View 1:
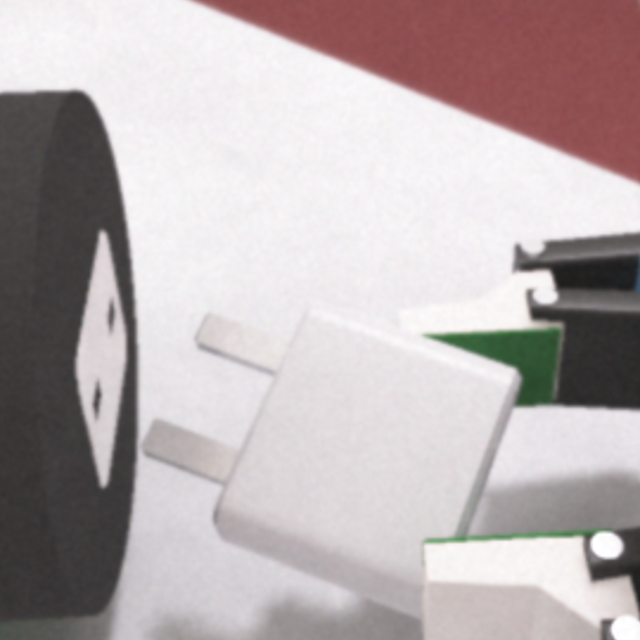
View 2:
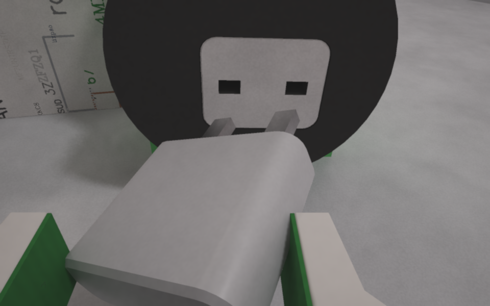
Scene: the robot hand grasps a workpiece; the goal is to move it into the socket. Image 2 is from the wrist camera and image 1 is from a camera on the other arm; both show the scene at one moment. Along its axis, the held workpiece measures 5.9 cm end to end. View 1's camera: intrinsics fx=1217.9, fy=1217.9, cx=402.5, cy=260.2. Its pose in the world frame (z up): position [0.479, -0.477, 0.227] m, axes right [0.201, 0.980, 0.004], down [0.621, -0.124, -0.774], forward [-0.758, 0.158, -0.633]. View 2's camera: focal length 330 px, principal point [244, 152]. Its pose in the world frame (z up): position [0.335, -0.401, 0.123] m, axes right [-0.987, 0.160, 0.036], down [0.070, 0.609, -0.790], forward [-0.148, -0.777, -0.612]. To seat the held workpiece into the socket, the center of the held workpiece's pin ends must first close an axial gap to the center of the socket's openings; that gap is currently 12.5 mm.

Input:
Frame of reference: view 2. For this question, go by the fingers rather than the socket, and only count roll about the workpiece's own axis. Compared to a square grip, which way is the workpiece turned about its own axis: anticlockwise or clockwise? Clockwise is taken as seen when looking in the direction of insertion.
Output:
anticlockwise

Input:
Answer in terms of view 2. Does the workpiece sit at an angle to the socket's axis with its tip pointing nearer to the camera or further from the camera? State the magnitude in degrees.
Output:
nearer, 4 degrees

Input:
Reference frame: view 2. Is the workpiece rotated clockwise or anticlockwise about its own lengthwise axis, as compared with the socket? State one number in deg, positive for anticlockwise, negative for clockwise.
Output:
25

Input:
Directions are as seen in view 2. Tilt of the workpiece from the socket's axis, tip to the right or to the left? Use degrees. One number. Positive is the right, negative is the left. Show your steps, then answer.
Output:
Tip at [255, 119]
50 mm back along its center line: [168, 262]
If it were straight, that would be at [270, 262]
The difference has a component of 105.8 px to the left
At about 5.05 px/mm, that's 105.8 / 5.05 = 21.0 mm
Its tail end leans asin(21.0 / 50) = 25° that way, so its tip points to the right
Final answer: 25

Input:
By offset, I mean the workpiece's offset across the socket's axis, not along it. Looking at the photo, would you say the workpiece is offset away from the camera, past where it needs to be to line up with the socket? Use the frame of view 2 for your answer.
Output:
Yes

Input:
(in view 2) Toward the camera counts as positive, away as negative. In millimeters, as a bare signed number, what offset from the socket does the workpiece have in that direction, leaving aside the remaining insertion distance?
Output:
-3.7

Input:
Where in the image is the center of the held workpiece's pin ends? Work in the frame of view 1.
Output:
[175, 381]

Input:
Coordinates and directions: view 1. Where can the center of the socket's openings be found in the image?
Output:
[104, 356]

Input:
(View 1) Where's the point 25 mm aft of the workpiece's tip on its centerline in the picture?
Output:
[301, 428]

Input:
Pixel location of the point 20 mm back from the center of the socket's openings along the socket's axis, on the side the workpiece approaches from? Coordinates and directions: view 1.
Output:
[215, 351]

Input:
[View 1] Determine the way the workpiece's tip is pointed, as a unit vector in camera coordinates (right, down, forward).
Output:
[-0.93, -0.32, 0.17]

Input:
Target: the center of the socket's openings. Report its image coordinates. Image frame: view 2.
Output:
[263, 87]

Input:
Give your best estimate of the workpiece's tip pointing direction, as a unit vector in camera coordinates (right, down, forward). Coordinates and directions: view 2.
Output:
[0.38, -0.66, 0.65]

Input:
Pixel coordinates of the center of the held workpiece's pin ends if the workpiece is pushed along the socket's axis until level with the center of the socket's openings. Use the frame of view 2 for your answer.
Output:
[253, 99]

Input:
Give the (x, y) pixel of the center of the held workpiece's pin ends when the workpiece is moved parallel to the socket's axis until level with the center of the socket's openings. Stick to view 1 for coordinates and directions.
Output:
[106, 385]

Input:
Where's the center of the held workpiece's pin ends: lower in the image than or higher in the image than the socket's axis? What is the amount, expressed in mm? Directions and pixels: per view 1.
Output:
lower, 5.2 mm

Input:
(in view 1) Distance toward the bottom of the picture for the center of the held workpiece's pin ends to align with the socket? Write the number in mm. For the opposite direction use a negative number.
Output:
-5.2
